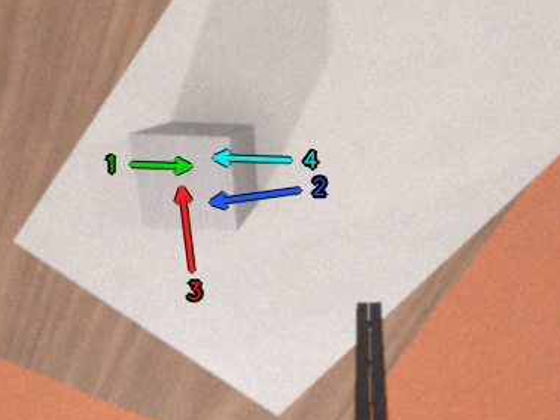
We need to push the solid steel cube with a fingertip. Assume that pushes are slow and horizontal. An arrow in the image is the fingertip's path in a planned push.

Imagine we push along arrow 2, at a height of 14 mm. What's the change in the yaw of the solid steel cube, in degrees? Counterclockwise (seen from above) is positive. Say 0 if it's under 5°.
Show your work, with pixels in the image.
The push goes from (298, 190) to (212, 202).
In the image, it goes mostly left.
The center of mass is at (201, 173). Projected to the push's height, it's at (208, 168).
The push's line passes below the center of mass.
Pushing left, below the center of mass, turns it clockwise.
Answer: -32
